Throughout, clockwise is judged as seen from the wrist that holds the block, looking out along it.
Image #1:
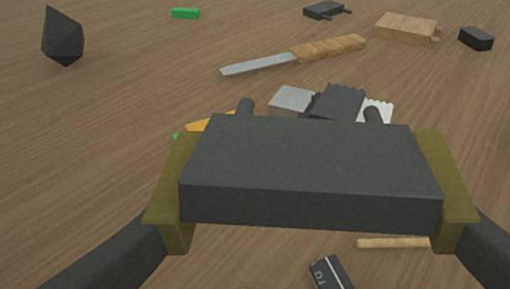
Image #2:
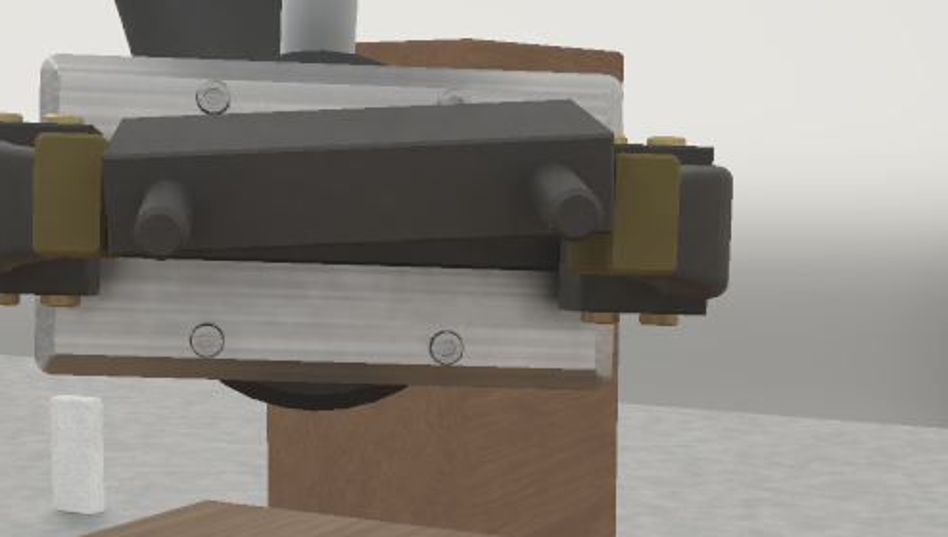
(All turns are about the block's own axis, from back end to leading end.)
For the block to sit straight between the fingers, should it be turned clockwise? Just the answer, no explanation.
No

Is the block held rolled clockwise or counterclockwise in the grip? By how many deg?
4° clockwise
